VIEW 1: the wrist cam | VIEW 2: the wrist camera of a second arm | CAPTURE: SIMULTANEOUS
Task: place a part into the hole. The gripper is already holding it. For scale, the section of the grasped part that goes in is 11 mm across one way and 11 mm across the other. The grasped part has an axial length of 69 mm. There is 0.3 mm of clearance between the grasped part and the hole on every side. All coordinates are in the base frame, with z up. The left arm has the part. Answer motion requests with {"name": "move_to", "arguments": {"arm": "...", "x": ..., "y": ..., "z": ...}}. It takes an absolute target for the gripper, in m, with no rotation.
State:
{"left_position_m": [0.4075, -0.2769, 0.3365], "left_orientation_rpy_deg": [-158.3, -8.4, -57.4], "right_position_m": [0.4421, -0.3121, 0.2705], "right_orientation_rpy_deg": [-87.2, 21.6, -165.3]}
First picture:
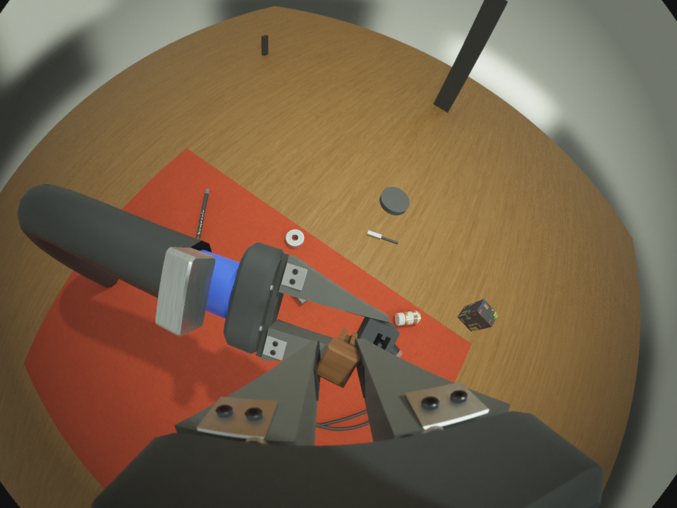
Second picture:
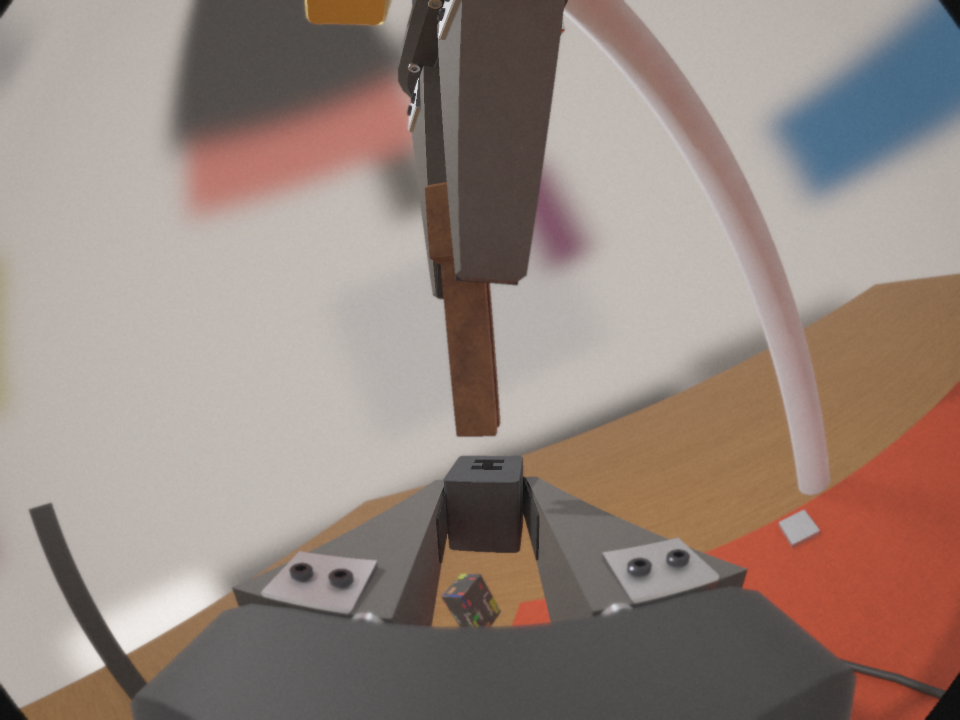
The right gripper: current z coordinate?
0.2705
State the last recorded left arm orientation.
[-158.3, -8.4, -57.4]
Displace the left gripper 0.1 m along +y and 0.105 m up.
{"name": "move_to", "arguments": {"arm": "left", "x": 0.4075, "y": -0.1769, "z": 0.4415}}
